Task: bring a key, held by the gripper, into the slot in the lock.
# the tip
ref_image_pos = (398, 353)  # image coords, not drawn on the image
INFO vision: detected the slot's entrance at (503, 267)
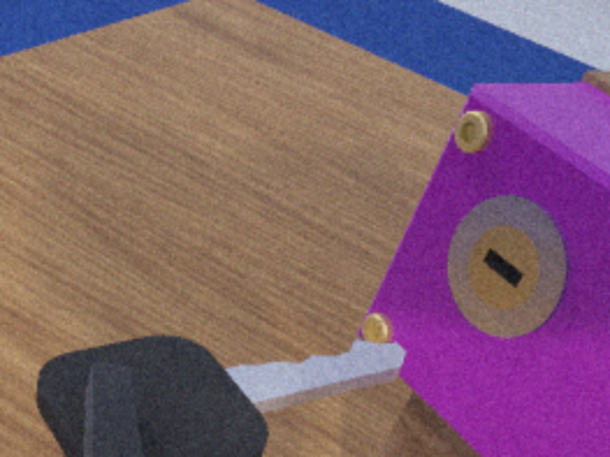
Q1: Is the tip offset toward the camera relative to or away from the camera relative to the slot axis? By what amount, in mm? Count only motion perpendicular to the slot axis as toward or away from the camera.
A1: 0.8 mm away

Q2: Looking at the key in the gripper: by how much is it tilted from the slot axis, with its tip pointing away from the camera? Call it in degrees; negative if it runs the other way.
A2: -6

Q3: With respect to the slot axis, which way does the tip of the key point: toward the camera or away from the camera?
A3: toward

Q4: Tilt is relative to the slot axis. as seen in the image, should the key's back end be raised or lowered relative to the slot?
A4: it should be raised.

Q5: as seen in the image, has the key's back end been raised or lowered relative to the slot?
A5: it's been lowered.
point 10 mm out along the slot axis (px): (461, 274)
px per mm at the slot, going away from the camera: 5.2
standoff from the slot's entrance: 25.2 mm
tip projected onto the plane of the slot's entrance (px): (508, 331)
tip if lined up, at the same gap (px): (391, 284)
